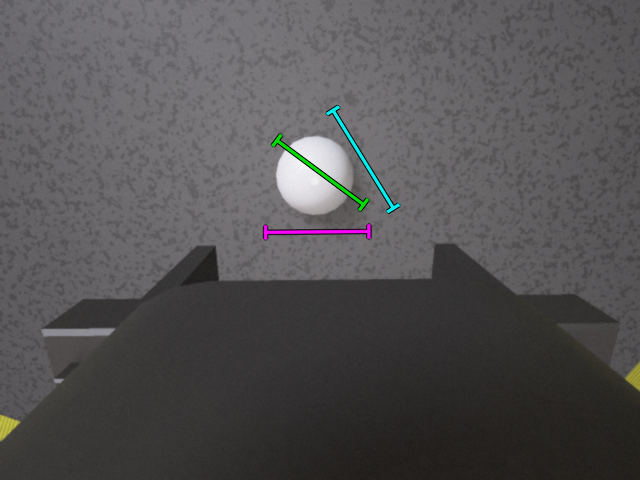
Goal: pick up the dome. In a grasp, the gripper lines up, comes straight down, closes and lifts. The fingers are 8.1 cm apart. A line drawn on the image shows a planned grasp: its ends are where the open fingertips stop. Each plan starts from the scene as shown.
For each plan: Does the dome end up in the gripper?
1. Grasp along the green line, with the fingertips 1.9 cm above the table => No
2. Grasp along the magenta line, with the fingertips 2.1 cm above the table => No
